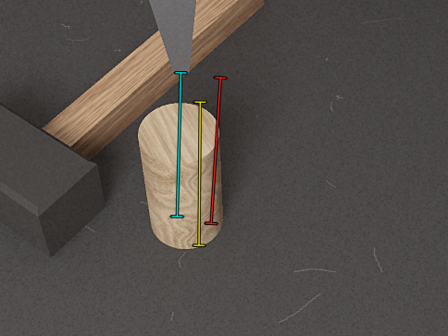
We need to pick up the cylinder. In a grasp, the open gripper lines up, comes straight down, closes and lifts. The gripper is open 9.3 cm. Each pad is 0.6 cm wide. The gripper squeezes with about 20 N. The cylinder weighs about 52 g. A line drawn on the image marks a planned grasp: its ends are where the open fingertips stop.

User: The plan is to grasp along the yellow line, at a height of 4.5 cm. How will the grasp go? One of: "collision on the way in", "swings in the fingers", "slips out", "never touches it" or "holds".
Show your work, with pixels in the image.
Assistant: Open fingertips: [200, 102] and [198, 245]
Way in: clear.
The fingers overlap it by 2.6 cm from their tips.
Width at the pads: 3.8 cm
Once gripped, the pads press on it about 10° from head-on.
Weight: about 52 g
Center of mass: [183, 178], 0.9 cm horizontally from the middle of where it's gripped
The pads can hold that.
Answer: holds
